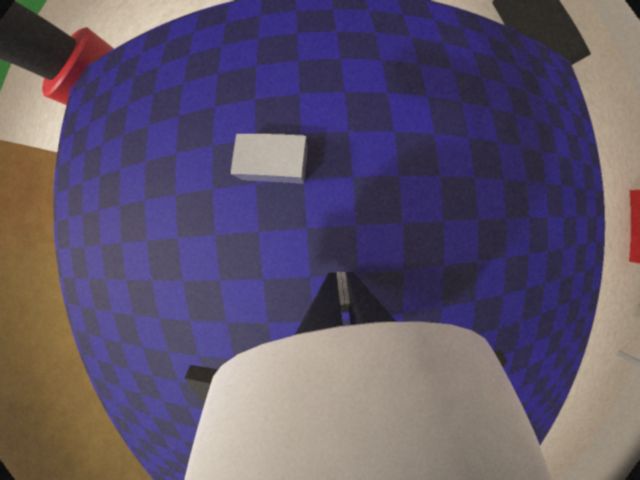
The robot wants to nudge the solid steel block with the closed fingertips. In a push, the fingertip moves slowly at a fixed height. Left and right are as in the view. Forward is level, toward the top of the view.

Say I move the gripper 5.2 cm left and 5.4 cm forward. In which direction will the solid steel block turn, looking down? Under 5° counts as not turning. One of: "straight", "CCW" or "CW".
CW

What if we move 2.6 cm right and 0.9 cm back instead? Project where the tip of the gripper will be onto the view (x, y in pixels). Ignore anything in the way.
[389, 291]

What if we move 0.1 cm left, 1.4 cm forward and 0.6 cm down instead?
[338, 247]

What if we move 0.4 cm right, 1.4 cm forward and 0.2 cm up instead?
[349, 247]
